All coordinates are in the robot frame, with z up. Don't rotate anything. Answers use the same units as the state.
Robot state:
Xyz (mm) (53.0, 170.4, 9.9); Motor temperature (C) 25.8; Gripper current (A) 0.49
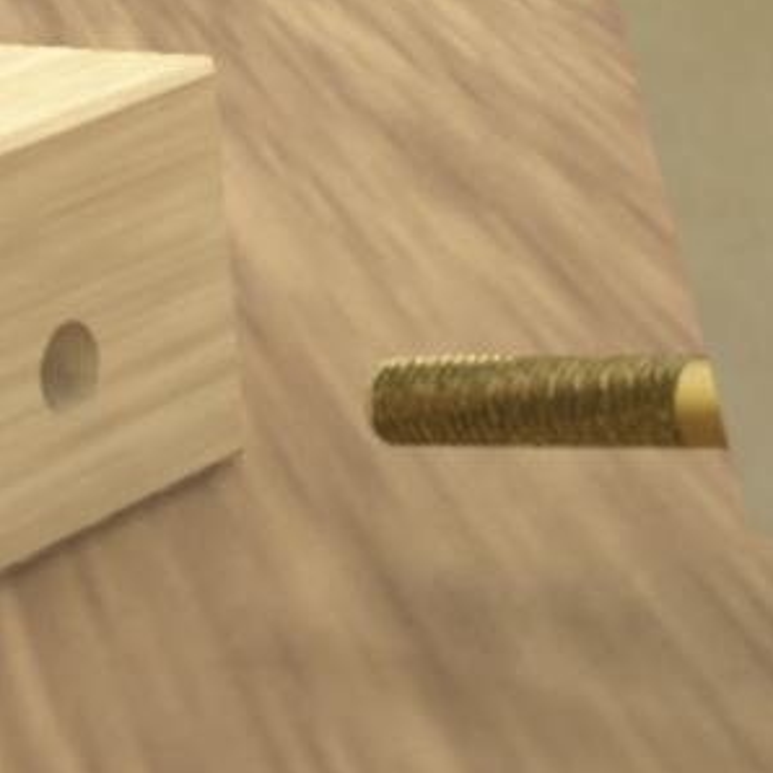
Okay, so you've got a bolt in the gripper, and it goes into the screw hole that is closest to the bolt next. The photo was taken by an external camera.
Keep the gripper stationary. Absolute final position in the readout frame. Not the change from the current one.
(53.0, 170.4, 9.9)
